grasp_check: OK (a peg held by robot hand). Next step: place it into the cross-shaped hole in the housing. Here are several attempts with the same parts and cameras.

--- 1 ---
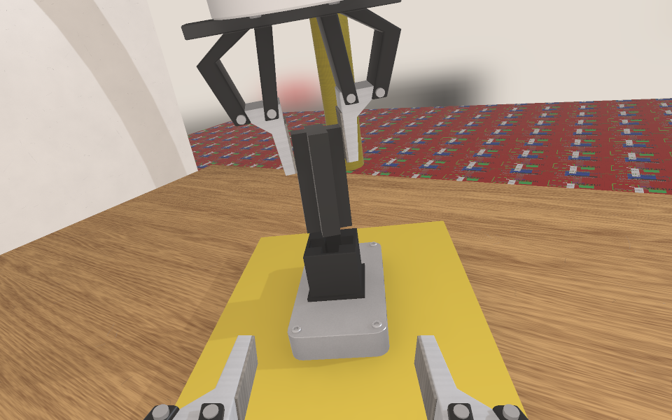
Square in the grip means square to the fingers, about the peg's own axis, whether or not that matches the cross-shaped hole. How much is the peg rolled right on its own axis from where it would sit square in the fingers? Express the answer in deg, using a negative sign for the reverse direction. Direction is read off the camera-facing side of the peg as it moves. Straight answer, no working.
0

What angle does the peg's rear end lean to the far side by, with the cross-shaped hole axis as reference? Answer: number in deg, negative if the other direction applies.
0

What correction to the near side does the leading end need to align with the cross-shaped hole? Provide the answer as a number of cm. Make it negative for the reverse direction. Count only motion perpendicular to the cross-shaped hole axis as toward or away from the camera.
0.00
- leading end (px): [328, 225]
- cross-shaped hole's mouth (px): [331, 241]
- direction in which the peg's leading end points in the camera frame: [0.12, 0.91, 0.40]

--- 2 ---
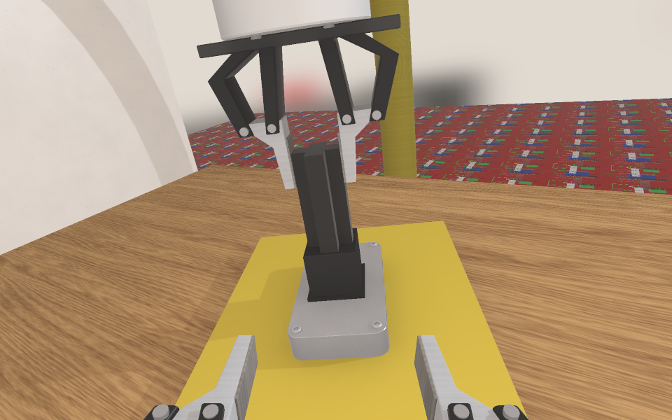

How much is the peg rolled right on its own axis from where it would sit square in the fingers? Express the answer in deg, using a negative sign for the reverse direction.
0

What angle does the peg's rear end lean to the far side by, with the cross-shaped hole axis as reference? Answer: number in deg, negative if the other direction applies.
0

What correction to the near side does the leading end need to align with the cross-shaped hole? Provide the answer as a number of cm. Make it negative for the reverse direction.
0.00
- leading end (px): [331, 241]
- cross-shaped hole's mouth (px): [331, 241]
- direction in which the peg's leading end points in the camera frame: [0.14, 0.90, 0.40]

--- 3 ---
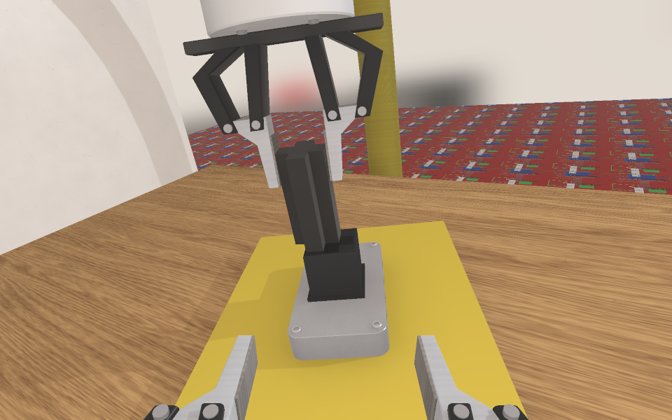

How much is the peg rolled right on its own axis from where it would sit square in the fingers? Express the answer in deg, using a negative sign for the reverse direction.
-7

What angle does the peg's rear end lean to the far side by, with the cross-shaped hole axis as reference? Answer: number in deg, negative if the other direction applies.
-5

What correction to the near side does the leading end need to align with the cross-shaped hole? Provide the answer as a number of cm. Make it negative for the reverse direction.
0.23
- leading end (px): [318, 238]
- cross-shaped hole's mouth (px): [331, 241]
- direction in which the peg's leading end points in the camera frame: [0.14, 0.86, 0.48]
